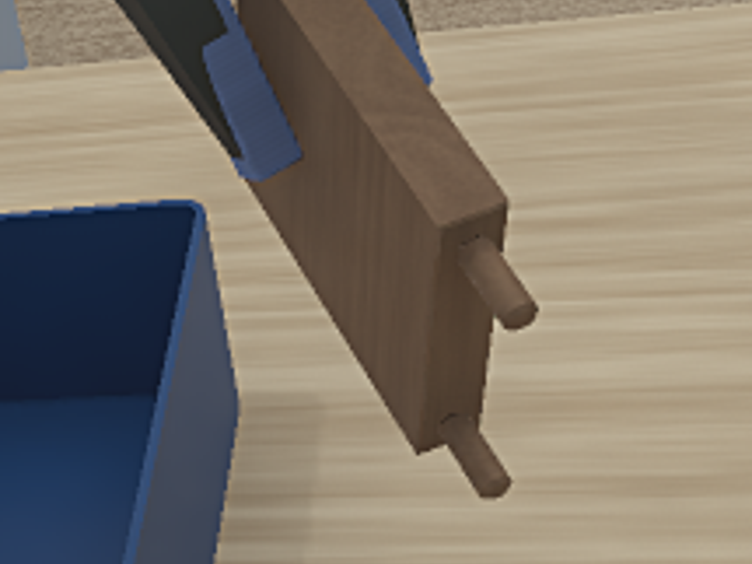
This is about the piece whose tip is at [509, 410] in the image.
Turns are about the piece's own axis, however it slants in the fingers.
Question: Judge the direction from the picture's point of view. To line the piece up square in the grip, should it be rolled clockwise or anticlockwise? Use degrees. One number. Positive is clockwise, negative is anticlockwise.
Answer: -5.8
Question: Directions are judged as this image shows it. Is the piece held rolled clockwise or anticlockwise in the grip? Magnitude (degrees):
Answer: 5.8° clockwise
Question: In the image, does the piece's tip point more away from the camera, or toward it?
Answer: toward
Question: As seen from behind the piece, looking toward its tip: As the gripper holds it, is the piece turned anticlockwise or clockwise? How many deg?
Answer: 5.8° anticlockwise
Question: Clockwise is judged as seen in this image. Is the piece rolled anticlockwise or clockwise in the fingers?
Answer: clockwise
